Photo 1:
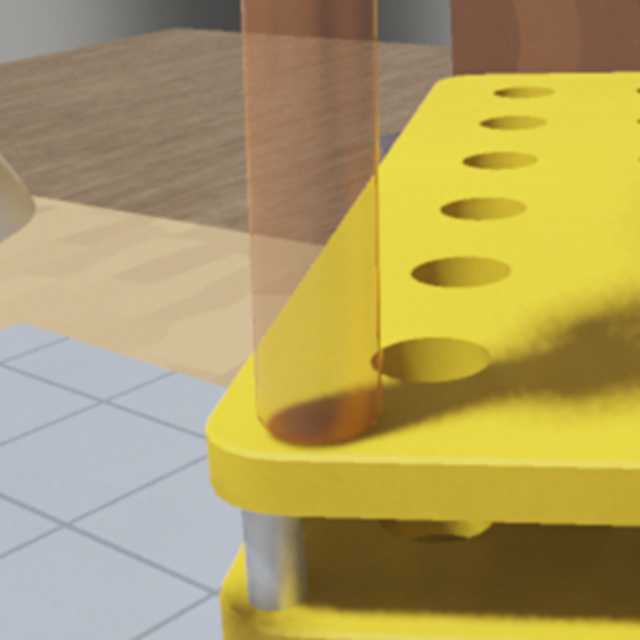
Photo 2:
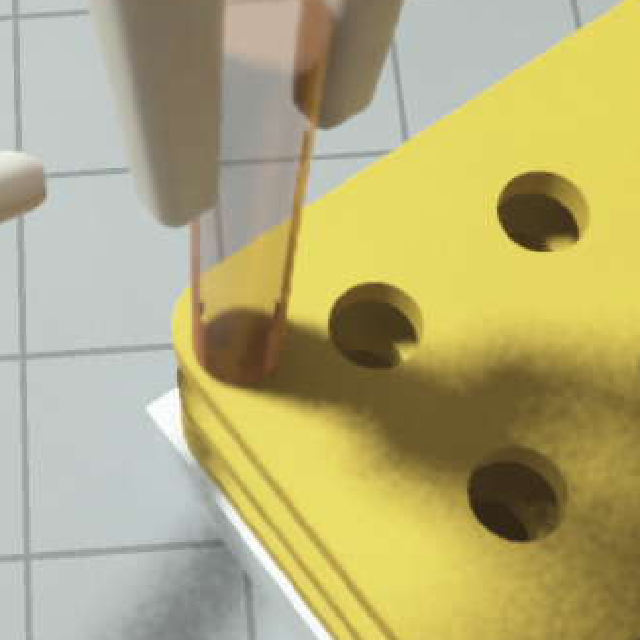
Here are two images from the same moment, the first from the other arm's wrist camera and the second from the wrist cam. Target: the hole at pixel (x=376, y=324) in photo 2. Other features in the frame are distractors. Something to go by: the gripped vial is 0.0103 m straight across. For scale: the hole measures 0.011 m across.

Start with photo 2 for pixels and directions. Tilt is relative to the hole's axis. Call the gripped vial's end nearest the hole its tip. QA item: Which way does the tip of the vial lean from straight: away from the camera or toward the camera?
The tip leans 2° away from the camera.
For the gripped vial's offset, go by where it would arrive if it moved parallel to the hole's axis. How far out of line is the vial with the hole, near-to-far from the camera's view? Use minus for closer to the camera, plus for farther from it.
-4.9 mm
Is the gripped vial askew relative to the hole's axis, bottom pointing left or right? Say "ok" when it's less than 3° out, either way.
ok
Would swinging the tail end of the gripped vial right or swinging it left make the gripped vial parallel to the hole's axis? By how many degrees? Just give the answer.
1° left
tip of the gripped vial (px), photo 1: (319, 420)
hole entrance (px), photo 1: (430, 358)
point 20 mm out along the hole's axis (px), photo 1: (421, 144)
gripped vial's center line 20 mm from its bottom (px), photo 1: (313, 184)
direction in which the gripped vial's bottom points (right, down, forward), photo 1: [0.00, 0.97, 0.23]
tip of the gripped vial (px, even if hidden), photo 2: (236, 345)
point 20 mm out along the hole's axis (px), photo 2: (396, 244)
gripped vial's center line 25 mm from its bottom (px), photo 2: (243, 250)
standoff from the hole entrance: 0.3 mm
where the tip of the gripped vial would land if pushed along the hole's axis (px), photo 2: (236, 346)
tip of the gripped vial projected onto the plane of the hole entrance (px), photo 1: (319, 424)
